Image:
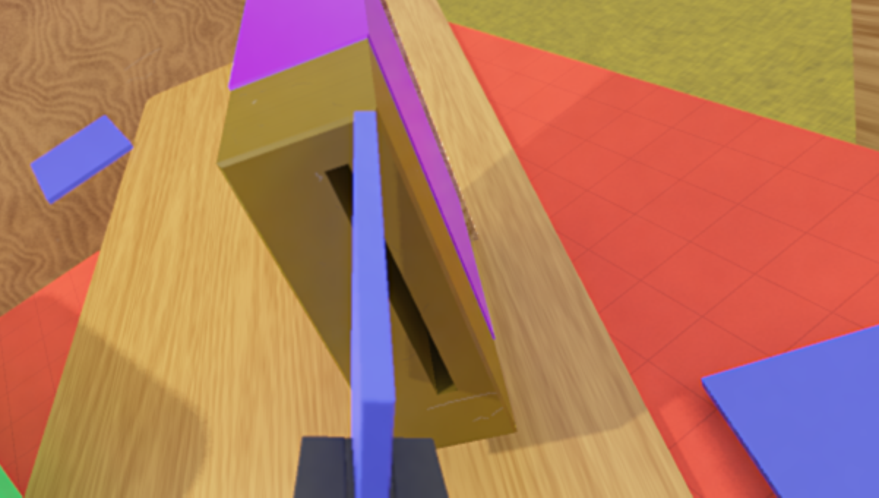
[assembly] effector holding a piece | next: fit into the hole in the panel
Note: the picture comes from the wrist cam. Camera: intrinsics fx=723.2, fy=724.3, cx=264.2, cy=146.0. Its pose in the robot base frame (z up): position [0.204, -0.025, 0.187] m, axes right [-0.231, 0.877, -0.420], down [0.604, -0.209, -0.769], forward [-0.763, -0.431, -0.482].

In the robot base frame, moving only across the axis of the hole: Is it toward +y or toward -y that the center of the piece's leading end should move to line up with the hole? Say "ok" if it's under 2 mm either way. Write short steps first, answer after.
Move to the right ≈ 6.7 mm, along [-0.18, 0.95, -0.27]
Move further from the camera ≈ 12.7 mm, along [0.05, -0.26, -0.96]
y: 6.7 × 0.95 + 12.7 × -0.26 = 3.1 mm
So: +y
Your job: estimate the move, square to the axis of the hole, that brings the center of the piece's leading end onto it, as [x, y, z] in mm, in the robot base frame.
[-0.6, 3.0, -14.0]
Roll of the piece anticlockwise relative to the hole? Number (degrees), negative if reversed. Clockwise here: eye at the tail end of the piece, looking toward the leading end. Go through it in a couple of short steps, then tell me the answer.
Across its leading end, its midline runs from (352, 262) to (370, 262)
Matched to the hole, that would run from (353, 264) to (369, 260)
So it's rolled about 22° clockwise
So: -22
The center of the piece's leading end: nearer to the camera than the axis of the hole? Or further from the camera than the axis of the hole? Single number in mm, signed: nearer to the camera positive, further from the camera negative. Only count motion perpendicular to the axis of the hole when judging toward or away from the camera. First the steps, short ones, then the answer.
Leading end at (361, 262), hole at (398, 292)
Gap along the axis ≈ 3.5 mm
Pushed straight in, it lands at (360, 250)
Its miss has a component of 45.0 px nearer to the camera
Scale that way ≈ 3.55 px/mm
Offset = 45.0 / 3.55 = 12.7 mm
So: 12.7
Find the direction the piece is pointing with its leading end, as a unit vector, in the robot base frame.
[-0.98, -0.17, -0.04]
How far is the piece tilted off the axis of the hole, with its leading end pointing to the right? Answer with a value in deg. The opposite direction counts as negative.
2
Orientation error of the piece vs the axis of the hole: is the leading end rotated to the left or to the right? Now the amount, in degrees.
Right, 2°
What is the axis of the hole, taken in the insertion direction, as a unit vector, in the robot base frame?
[-0.98, -0.19, 0.00]
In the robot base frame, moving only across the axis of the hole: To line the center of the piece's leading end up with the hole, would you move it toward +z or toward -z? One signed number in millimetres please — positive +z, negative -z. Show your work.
Move to the right ≈ 6.7 mm, along [-0.18, 0.95, -0.27]
Move further from the camera ≈ 12.7 mm, along [0.05, -0.26, -0.96]
z: 6.7 × -0.27 + 12.7 × -0.96 = -14.0 mm
So: -14.0
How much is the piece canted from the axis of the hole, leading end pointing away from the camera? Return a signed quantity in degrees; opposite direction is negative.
2
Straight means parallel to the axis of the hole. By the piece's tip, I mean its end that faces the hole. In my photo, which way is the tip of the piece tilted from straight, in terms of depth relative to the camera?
Away from the camera
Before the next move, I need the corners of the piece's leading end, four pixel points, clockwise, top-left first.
(354, 111), (374, 111), (366, 380), (351, 379)
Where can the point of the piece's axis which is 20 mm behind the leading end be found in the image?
(363, 337)
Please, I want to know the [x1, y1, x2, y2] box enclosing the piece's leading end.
[351, 111, 374, 380]
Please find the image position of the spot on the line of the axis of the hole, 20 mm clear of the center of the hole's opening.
(407, 369)
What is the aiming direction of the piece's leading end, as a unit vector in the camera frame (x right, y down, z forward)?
[0.10, -0.52, 0.85]
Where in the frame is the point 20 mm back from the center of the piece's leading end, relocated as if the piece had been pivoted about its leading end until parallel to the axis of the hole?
(367, 340)
